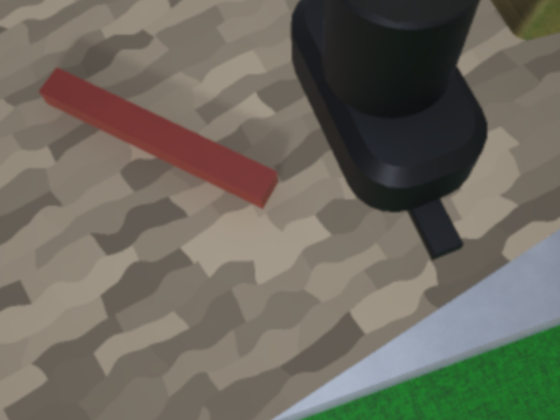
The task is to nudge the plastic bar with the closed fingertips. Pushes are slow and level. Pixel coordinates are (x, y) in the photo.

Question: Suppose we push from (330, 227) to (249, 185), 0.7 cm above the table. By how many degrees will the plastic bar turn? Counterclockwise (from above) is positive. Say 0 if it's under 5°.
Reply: 0
